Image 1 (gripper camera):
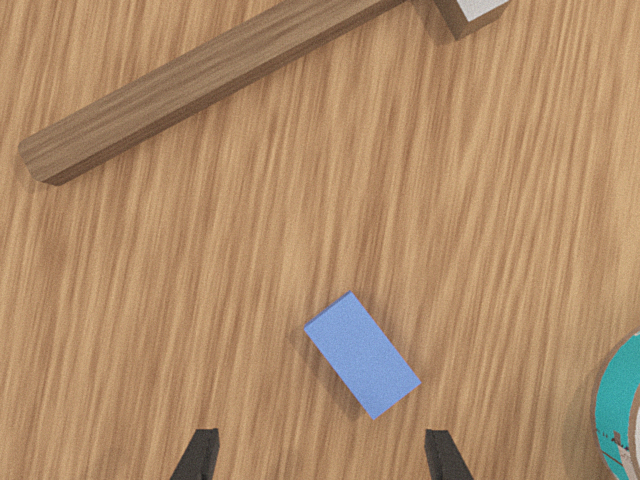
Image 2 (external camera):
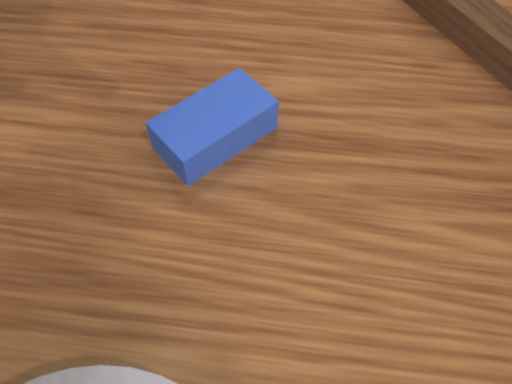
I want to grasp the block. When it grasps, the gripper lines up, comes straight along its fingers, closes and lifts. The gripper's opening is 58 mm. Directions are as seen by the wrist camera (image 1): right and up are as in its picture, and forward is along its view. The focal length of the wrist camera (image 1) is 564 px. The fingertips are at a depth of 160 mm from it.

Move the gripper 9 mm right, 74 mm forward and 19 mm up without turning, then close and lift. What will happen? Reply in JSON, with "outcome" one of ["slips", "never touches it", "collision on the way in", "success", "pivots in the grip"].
{"outcome": "success"}
